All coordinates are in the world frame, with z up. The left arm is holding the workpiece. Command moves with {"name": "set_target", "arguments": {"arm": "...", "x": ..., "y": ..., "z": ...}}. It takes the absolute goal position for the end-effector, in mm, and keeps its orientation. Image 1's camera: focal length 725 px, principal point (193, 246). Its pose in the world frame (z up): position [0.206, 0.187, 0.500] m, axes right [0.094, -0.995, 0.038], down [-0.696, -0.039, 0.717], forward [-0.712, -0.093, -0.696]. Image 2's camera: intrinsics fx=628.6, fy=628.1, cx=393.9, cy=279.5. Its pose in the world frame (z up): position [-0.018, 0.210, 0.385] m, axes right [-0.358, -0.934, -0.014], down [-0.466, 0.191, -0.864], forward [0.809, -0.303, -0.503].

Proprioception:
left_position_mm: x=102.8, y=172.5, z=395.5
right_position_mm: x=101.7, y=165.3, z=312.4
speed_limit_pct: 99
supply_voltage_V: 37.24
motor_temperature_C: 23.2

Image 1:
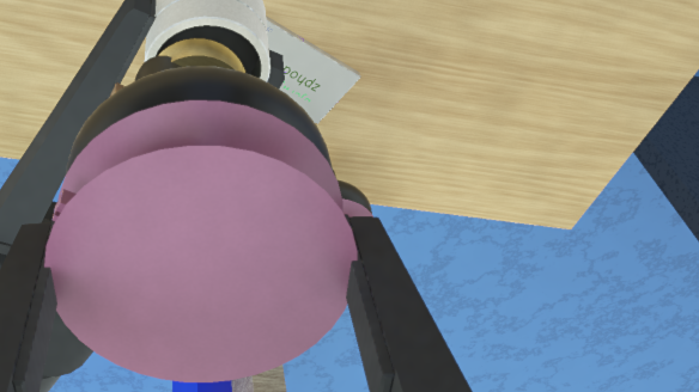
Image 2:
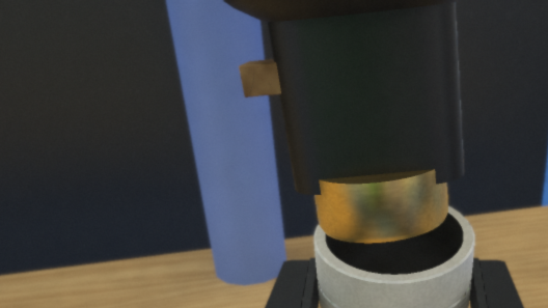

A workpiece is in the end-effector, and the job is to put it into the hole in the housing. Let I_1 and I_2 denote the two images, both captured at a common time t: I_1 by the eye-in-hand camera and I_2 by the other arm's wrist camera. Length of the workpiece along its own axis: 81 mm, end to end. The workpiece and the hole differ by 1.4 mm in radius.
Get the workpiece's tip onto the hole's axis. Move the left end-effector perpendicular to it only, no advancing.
{"name": "set_target", "arguments": {"arm": "left", "x": 103.8, "y": 169.8, "z": 395.7}}
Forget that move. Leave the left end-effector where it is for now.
{"name": "set_target", "arguments": {"arm": "left", "x": 102.8, "y": 172.5, "z": 395.5}}
